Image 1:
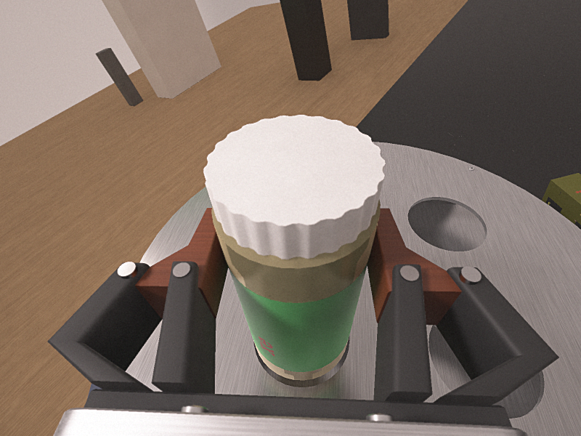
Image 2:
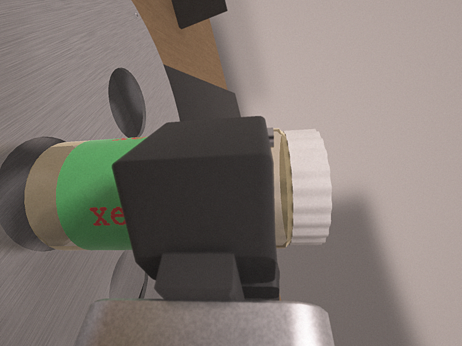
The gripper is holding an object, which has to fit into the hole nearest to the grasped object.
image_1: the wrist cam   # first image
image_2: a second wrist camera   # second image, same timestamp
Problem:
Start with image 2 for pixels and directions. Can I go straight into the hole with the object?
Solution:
Yes. It's lined up and straight, so slide it straight in.
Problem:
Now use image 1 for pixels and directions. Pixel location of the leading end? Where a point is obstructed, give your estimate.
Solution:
(300, 330)
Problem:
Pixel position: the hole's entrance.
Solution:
(301, 334)
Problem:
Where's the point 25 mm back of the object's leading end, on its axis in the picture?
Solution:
(299, 308)
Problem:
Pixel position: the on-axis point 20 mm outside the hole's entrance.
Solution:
(300, 318)
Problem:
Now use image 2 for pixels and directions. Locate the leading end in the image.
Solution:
(71, 195)
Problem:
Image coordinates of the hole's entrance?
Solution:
(55, 192)
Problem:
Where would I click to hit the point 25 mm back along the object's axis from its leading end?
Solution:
(122, 193)
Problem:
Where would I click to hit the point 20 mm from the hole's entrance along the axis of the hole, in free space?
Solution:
(94, 191)
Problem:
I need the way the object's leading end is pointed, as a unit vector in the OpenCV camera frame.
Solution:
[-0.99, 0.05, 0.11]
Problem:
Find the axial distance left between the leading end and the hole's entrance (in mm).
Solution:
9
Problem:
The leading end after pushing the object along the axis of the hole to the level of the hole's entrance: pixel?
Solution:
(53, 195)
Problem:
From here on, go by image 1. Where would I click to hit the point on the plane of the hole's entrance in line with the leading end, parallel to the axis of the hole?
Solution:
(301, 337)
